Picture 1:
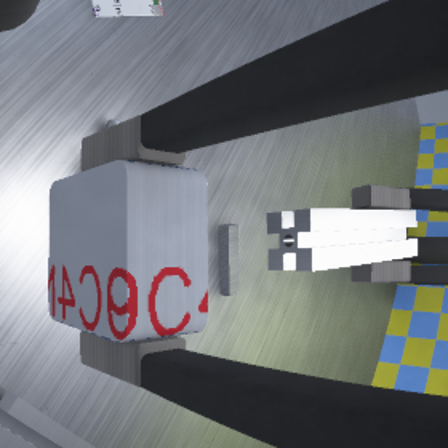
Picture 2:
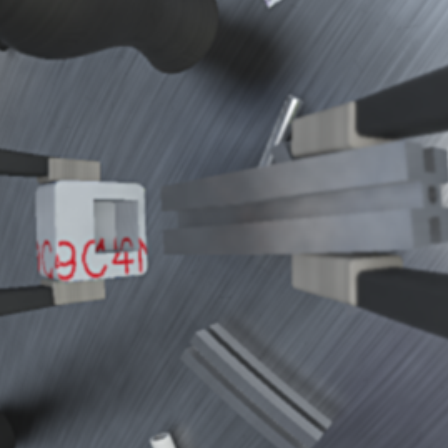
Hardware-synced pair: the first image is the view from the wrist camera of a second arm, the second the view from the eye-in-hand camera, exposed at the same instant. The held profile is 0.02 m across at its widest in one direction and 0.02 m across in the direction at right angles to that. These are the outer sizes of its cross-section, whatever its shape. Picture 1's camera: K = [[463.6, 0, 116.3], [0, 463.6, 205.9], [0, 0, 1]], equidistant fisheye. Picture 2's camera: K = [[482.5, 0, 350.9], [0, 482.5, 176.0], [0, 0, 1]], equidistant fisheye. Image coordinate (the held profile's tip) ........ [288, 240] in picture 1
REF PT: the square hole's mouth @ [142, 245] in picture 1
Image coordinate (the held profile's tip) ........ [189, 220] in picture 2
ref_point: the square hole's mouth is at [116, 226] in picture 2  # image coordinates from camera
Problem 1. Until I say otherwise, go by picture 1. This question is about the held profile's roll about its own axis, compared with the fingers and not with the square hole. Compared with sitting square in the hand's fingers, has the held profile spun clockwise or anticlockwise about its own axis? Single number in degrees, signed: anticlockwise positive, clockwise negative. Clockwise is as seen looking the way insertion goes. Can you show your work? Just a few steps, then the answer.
Across its tip, its midline runs from [287, 210] to [289, 270]
Square in the fingers, that would run from [287, 210] to [289, 270]
So it's rolled about 0°
Answer: 0
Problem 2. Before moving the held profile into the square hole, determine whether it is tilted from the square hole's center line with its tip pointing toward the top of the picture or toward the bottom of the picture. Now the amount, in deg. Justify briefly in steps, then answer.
Tip at [288, 240]
50 mm back along its center line: [365, 236]
If it were straight, that would be at [361, 240]
The difference has a component of 4.0 px toward the top of the picture
At about 2.44 px/mm, that's 4.0 / 2.44 = 1.6 mm
Its rear end leans asin(1.6 / 50) = 2° that way, so its tip points toward the bottom of the picture
Answer: Down, 2 deg
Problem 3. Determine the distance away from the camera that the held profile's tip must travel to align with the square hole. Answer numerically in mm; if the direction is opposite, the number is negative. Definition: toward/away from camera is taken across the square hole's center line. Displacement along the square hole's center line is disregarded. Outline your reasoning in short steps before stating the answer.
Picture 1: tip at [288, 240], square hole at [142, 245]
Picture 2: tip at [189, 220], square hole at [116, 226]
Let g be the gap along the axis, d the offset away from picture 1's camera, and s the offset downward in picture 1
s ≈ -1.4 mm
In picture 1 it looks 48.9 mm out along the axis: 0.83 g - 0.55 d = 48.9
In picture 2 it looks 22.4 mm out along the axis: 0.5 g + 0.87 d + 0.02 s = 22.4
Solving: g = 55.0 mm, d = -5.9 mm
Answer: 5.9
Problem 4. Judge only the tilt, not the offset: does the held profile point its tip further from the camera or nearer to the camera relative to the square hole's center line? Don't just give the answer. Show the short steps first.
Tip at [288, 240]
50 mm back along its center line: [365, 236]
If it were straight, that would be at [361, 240]
The difference has a component of 4.6 px nearer to the camera
At about 2.03 px/mm, that's 4.6 / 2.03 = 2.3 mm
Its rear end leans asin(2.3 / 50) = 3° that way, so its tip points further from the camera
Answer: Further
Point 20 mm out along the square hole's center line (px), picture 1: [199, 245]
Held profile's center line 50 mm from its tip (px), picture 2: [315, 207]
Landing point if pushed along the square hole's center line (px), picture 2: [104, 222]
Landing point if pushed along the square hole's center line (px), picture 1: [155, 240]
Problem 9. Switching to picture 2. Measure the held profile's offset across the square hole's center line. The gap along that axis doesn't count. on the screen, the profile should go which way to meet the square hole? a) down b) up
a
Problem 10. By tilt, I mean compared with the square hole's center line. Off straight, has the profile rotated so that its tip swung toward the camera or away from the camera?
Away from the camera
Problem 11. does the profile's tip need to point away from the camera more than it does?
no
